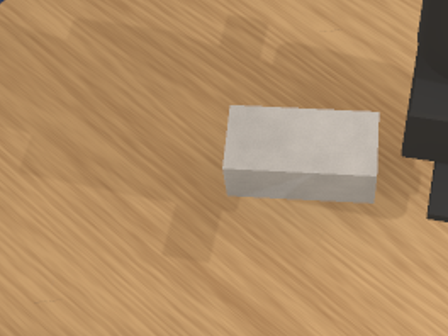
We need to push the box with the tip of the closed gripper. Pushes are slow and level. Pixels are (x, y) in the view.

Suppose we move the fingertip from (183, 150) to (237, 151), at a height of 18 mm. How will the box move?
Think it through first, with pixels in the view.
In the view, it goes mostly right.
The center of mass is at (302, 154).
The push's line passes through the center of mass.
Pushing right, through the center of mass, slides it with almost no turn.
Answer: It slides along with almost no turn.
